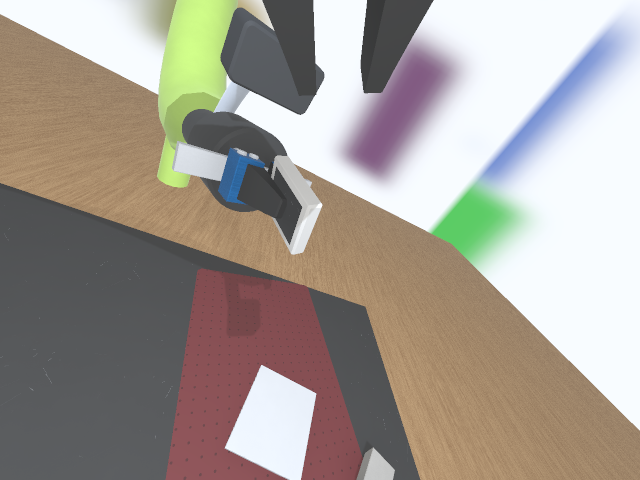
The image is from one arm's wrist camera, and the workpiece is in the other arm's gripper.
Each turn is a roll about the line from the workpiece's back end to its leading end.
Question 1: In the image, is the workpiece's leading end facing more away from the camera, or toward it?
Toward

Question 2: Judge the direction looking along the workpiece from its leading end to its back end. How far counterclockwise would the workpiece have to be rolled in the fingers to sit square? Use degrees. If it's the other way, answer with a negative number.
-18
